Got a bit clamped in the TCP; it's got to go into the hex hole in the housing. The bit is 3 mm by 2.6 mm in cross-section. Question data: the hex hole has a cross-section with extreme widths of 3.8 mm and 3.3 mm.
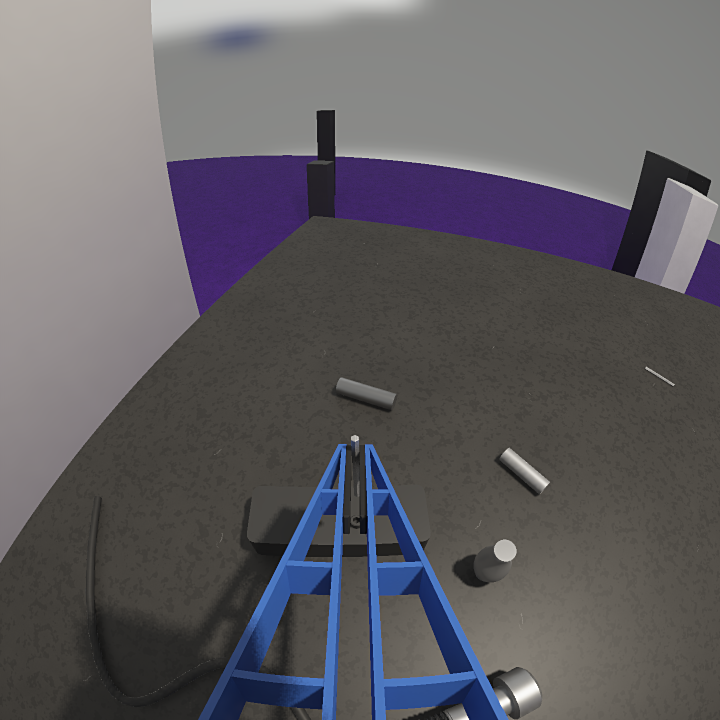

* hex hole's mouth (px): (356, 520)
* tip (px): (357, 494)
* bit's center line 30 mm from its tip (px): (355, 448)
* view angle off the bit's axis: 32°
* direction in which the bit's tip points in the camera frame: [0.02, 0.79, 0.61]
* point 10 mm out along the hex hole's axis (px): (356, 511)
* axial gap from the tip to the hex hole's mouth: 38 mm
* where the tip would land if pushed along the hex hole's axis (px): (356, 529)
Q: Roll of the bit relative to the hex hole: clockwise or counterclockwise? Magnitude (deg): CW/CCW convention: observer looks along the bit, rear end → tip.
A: Can't tell exactly from this view: probably between 15° clockwise and 29° counterclockwise. A closer look or another angle would help.
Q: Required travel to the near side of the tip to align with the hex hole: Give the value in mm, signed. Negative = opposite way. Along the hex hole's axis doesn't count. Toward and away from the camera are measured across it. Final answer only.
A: -5
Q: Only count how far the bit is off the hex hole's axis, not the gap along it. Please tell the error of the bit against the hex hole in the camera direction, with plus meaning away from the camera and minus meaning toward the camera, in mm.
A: -5 mm
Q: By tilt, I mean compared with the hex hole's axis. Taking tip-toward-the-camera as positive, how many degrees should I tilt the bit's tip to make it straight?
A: -3 degrees
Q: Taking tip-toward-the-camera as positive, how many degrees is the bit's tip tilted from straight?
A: 3 degrees
